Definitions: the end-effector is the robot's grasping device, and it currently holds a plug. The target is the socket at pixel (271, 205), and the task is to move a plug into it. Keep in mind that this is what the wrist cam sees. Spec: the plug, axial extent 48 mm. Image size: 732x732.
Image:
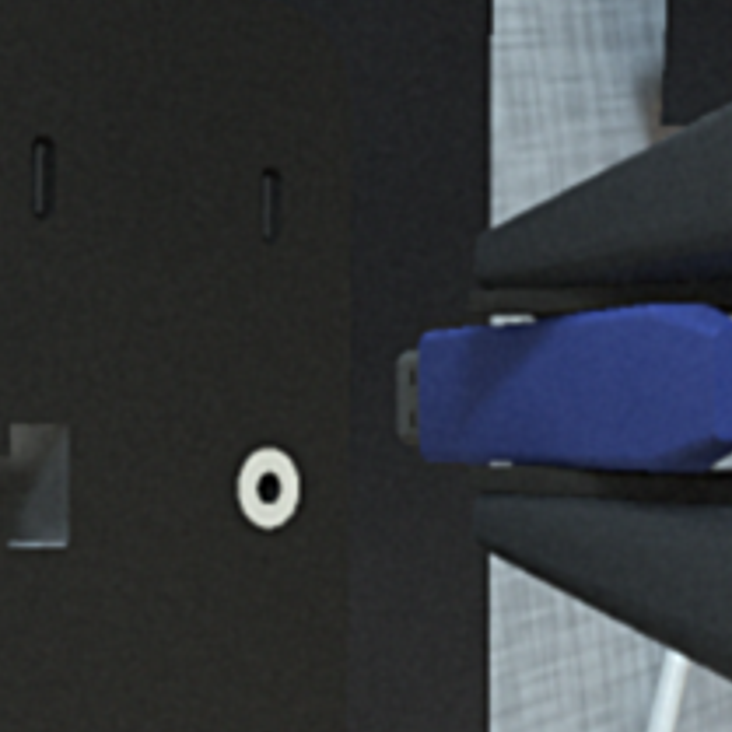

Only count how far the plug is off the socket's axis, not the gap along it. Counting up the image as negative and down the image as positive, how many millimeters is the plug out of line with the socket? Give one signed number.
+20 mm
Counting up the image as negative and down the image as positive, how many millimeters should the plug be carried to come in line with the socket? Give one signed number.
-20 mm
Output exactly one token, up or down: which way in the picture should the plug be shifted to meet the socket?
up
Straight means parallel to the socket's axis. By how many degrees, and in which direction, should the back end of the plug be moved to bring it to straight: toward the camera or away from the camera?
21°, away from the camera
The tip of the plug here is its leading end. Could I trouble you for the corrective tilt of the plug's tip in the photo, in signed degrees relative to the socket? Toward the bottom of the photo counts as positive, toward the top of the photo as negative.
-2°
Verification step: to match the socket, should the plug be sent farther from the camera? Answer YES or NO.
YES
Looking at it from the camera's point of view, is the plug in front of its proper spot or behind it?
front
